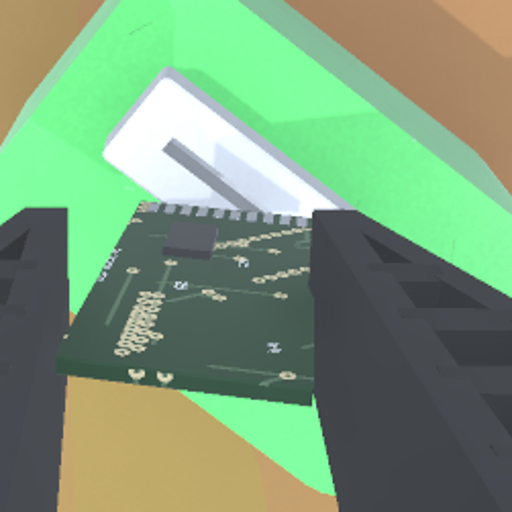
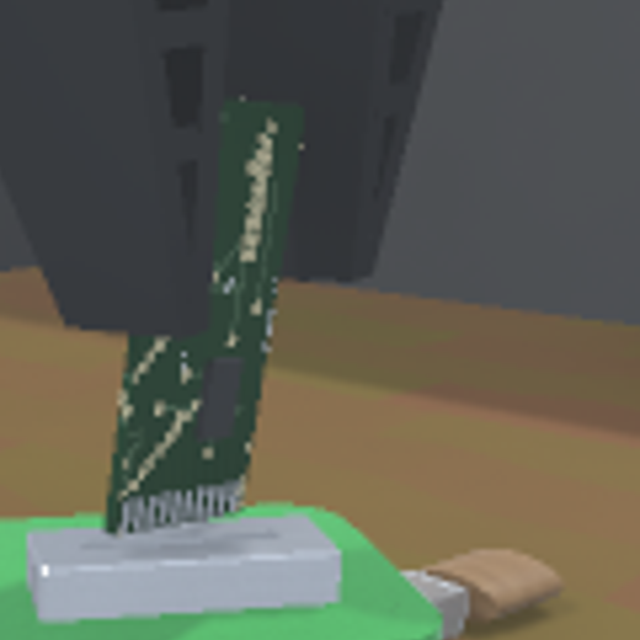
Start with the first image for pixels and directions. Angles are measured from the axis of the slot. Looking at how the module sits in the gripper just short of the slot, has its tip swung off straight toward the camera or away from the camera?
Its tip has swung 5° away from the camera.

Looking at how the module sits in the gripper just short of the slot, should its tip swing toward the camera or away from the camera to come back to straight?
Its tip should swing 5° toward the camera.

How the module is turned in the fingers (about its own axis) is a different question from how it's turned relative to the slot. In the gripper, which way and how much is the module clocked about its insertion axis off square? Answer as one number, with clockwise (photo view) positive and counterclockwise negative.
2°

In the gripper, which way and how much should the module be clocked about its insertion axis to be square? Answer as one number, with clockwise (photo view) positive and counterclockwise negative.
-2°

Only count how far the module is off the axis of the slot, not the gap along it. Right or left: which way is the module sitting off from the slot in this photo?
left

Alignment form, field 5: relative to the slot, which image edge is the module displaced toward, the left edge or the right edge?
Left edge

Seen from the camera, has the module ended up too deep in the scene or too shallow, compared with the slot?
Too deep

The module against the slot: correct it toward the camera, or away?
toward the camera

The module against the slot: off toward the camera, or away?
away

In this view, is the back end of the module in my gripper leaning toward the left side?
Yes

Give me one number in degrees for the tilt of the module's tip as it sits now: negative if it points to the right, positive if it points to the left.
-6°

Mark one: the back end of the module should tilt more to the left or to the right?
right

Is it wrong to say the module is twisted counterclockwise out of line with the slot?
No

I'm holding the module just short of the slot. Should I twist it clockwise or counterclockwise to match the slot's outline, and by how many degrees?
Clockwise, 35 degrees.

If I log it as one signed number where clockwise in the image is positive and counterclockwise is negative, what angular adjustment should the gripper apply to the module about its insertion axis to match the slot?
35°
